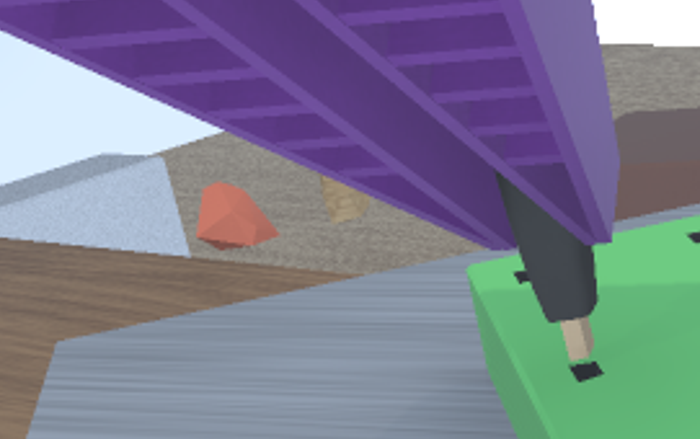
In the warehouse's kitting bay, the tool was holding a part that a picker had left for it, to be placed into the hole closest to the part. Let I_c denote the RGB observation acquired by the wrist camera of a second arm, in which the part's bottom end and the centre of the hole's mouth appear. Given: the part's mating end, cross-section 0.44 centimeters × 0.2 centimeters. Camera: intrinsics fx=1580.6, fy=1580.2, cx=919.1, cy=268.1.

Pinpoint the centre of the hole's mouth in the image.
(586, 371)

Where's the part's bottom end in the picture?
(583, 352)

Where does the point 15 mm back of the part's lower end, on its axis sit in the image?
(551, 225)

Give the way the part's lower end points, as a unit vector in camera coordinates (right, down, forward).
[0.15, 0.93, 0.34]

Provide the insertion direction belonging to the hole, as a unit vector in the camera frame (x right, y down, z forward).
[0.11, 0.94, 0.33]

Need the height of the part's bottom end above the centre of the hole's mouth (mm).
1.3 mm

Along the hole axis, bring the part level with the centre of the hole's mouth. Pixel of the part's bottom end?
(585, 363)

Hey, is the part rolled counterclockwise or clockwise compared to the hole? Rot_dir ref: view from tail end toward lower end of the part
Clockwise

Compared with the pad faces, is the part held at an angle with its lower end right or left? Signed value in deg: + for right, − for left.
+2

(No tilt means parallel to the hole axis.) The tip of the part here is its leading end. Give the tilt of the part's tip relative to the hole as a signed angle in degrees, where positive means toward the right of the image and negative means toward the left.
+3°

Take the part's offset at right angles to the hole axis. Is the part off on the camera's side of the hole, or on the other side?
the other side

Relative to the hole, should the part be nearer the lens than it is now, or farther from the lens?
Nearer

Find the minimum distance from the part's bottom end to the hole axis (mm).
2.5 mm
